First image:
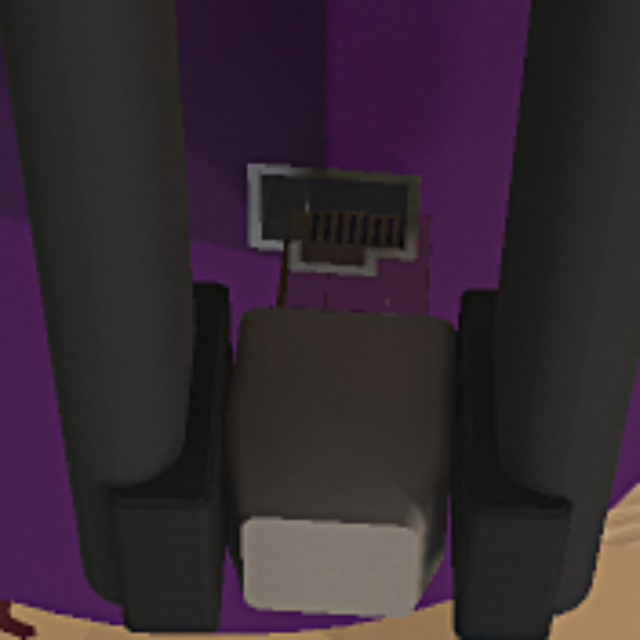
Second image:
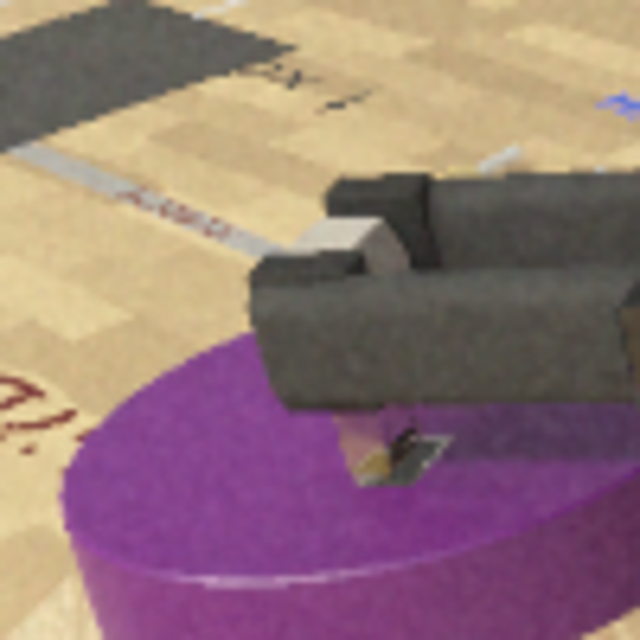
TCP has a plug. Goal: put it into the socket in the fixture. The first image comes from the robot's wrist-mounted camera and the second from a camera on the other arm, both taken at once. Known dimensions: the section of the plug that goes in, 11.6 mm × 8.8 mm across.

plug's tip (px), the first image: (359, 242)
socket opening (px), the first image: (333, 212)
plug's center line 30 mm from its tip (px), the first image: (334, 520)
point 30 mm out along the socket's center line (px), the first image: (294, 486)
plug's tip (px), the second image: (387, 456)
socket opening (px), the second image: (403, 462)
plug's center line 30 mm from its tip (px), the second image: (340, 265)
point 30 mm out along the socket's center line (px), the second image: (358, 270)
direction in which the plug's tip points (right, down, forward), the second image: [0.19, 0.82, 0.54]
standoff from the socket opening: 2.2 mm
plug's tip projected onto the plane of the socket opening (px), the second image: (390, 470)
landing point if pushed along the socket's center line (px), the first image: (361, 224)

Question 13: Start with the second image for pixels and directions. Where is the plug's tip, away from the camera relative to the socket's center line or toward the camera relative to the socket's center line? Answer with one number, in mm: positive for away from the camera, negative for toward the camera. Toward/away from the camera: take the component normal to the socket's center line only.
-1.5

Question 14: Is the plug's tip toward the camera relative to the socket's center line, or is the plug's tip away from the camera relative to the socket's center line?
toward

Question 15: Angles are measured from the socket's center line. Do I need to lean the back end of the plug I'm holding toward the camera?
No.

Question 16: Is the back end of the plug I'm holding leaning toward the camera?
Yes.

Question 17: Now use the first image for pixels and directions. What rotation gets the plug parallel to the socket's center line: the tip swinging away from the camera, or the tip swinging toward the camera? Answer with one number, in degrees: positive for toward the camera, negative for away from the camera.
1

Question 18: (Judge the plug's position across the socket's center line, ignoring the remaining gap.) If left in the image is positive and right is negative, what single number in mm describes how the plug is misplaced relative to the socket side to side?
-2.4 mm

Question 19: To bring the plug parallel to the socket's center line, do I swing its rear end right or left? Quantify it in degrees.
left, 1°
